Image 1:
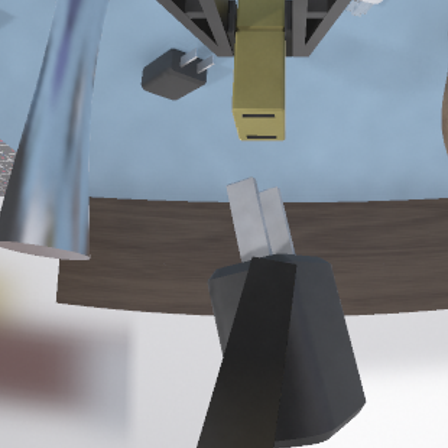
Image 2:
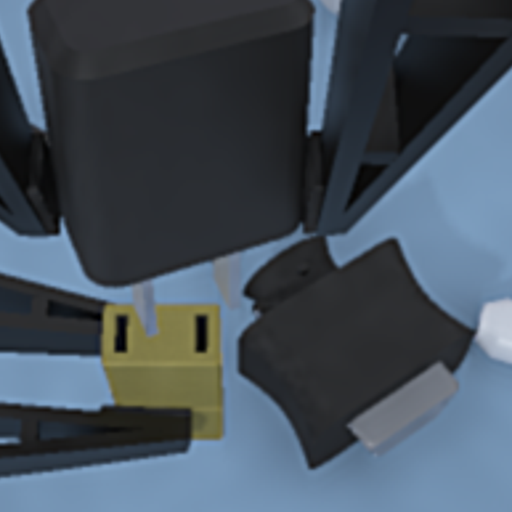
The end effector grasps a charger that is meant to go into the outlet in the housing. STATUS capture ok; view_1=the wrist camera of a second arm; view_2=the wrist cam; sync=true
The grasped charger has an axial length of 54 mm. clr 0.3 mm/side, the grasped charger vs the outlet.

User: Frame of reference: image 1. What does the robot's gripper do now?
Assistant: Swing the charger's tail end 13 deg left, pivoting on its tip. Turn it 22 deg clockwise, as seen from its tail end. Move the charger 1.1 mm right and 4.7 mm to the near side. Then guide it straight in.
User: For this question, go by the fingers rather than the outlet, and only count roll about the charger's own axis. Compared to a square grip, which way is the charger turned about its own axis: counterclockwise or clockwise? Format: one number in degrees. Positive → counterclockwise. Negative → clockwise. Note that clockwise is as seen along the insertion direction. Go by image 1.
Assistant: 22
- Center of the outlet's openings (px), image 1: (260, 127)
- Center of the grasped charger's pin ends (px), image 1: (253, 185)
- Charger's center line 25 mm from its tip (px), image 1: (278, 297)
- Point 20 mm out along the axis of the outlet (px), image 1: (258, 216)
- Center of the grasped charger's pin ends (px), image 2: (186, 308)
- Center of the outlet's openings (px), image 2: (161, 333)
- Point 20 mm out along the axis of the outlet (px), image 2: (151, 274)
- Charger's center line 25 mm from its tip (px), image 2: (179, 185)
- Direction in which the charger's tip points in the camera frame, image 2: [0.01, 0.67, 0.74]
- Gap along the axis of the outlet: 12.0 mm
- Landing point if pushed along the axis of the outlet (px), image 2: (190, 341)
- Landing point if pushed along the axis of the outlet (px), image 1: (255, 134)
